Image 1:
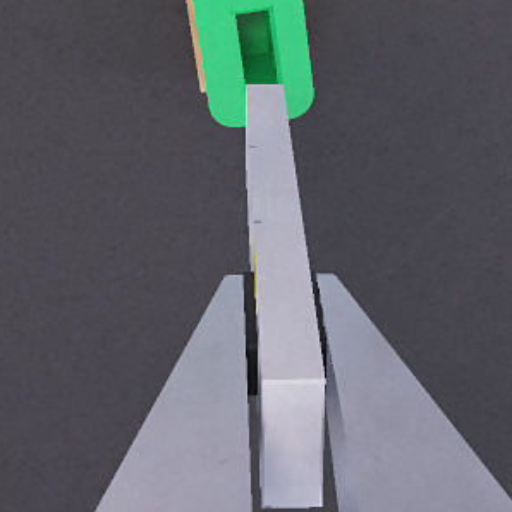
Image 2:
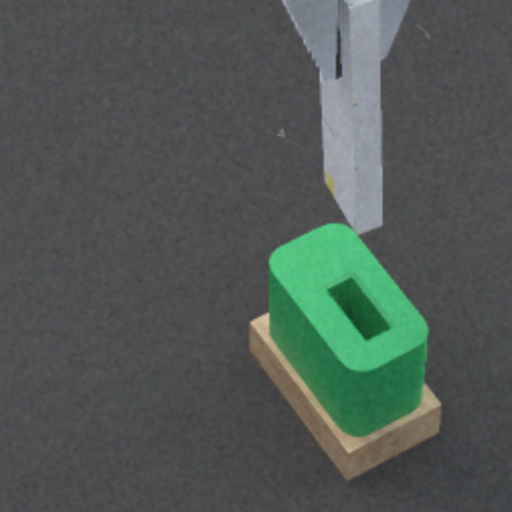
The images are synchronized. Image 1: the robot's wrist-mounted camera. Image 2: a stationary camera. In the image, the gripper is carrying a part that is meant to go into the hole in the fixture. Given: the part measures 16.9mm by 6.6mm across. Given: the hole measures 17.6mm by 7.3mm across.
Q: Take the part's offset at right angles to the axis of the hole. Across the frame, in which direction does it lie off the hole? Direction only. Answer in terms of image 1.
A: left
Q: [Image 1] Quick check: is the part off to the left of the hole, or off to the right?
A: It's off to the left.
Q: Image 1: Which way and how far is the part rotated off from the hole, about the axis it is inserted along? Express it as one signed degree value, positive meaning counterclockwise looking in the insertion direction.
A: -7.3°
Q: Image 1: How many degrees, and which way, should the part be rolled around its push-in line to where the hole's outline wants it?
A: 7.3° counterclockwise.
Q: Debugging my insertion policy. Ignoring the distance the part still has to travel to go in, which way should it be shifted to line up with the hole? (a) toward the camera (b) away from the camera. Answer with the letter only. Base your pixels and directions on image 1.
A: b
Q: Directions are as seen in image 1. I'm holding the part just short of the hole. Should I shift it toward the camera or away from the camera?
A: I should shift it away from the camera.
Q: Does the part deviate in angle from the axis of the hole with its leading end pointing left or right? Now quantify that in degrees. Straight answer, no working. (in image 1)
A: 3.7° right
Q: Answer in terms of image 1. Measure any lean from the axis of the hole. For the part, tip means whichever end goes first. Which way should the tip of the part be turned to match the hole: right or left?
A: Left
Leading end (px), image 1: [264, 126]
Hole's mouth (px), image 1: [257, 51]
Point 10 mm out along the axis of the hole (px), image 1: [261, 67]
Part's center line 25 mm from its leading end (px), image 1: [270, 195]
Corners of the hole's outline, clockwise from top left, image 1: [235, 16], [269, 11], [278, 86], [246, 91]
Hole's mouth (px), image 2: [358, 306]
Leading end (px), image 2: [353, 203]
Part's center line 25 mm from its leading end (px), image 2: [351, 136]
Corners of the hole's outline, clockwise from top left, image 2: [326, 287], [351, 274], [391, 325], [366, 338]
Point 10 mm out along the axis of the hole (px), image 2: [360, 281]
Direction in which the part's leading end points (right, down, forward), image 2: [0.02, 0.60, 0.80]
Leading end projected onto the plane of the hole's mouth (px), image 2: [348, 308]
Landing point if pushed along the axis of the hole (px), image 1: [245, 50]
